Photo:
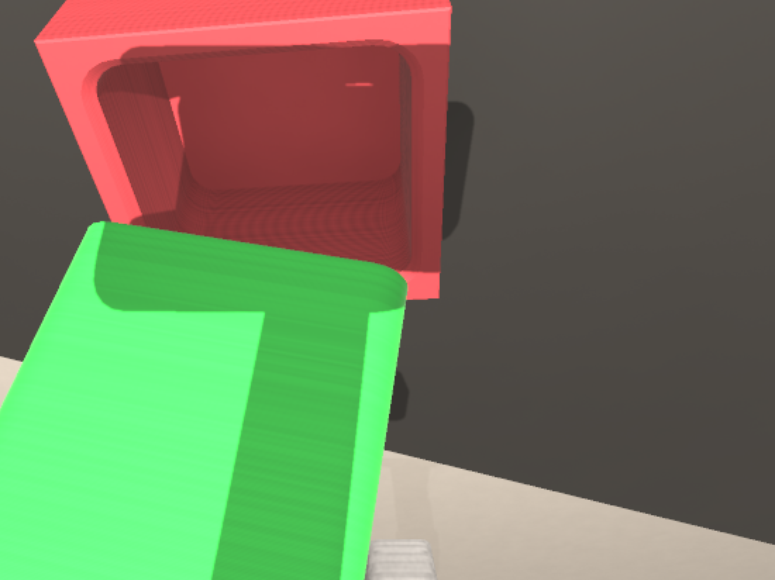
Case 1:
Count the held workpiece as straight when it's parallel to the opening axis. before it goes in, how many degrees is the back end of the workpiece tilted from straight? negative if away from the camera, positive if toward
-16°
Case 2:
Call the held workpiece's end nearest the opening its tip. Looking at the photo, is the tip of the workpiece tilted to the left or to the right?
To the right.
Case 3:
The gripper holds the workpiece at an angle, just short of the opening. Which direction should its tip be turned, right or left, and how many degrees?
Left, 8 degrees
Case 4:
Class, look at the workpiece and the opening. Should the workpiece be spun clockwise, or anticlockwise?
anticlockwise
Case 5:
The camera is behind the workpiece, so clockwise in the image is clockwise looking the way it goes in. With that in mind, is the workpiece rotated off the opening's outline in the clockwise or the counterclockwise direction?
It's rotated off in the clockwise direction.
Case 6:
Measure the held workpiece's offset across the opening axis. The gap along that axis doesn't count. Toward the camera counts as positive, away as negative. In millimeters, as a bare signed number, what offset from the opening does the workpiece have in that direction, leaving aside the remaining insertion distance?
-17
